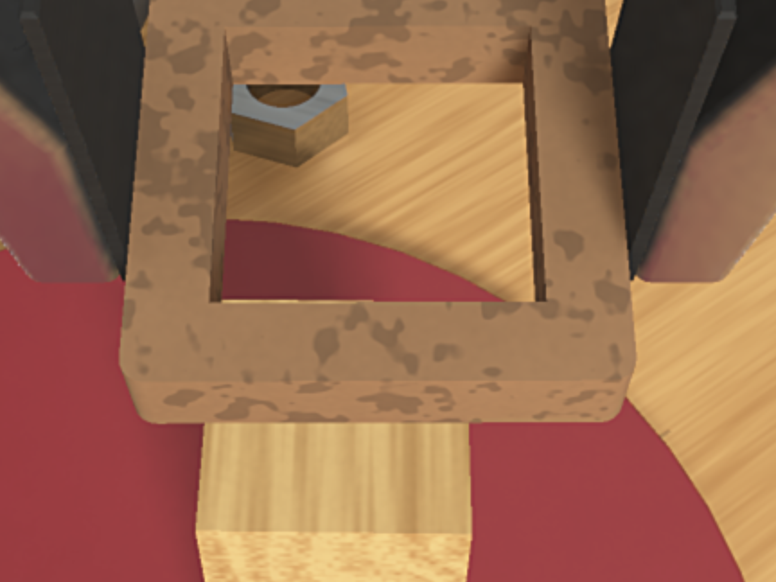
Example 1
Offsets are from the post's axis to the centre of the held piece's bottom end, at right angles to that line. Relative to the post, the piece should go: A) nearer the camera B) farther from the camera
A
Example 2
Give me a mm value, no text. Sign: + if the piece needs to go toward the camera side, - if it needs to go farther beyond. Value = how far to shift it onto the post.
4.3
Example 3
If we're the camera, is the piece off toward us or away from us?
away from us
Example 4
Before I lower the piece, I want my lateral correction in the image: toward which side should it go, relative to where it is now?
The left.
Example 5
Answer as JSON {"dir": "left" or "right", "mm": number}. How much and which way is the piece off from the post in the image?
{"dir": "right", "mm": 3.1}
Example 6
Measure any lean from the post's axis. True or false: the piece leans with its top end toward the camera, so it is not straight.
True
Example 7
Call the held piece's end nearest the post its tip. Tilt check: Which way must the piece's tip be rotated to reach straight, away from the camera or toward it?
The tip must be rotated 7° toward the camera.
